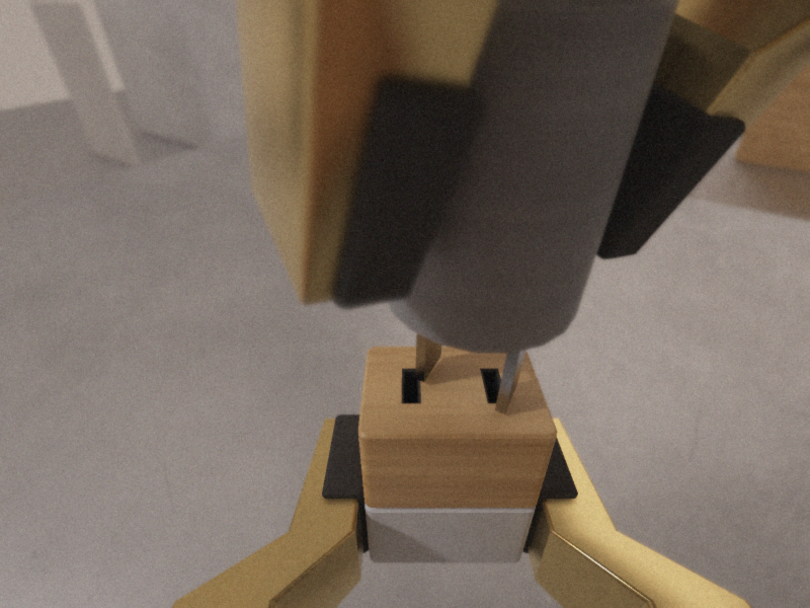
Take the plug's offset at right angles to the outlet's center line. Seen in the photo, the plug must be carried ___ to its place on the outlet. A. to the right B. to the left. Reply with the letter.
B

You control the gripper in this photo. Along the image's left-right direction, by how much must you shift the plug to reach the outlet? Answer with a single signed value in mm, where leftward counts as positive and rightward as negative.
+2 mm

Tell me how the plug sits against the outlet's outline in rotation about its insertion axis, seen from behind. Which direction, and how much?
Clockwise, 28 degrees

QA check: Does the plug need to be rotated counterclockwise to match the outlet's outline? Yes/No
Yes

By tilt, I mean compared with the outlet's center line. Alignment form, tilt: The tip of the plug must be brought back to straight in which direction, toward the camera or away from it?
The tip must be brought back 5° toward the camera.

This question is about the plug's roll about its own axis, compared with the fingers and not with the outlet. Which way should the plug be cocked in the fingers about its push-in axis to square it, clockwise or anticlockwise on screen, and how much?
clockwise, 32°

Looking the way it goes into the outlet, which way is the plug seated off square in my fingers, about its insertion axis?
Counterclockwise

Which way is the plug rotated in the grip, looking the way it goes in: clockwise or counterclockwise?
counterclockwise
